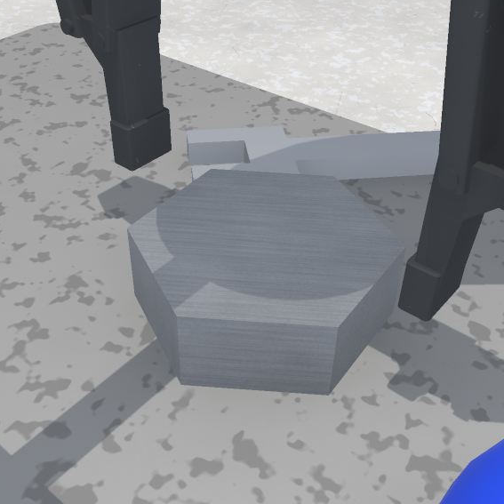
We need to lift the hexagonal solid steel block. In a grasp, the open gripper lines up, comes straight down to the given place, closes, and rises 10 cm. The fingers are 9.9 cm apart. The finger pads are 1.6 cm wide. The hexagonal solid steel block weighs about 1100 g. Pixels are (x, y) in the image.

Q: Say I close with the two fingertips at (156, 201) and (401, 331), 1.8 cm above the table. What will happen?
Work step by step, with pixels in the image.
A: Way in: clear.
The fingers overlap it by 1.0 cm from their tips.
Width at the pads: 7.6 cm
Once gripped, the pads press on it about 5° from head-on.
Weight: about 1100 g
Center of mass: (264, 271), 0.1 cm horizontally from the middle of where it's gripped
The pads can hold that.
Answer: It's held firmly, and lifts cleanly.
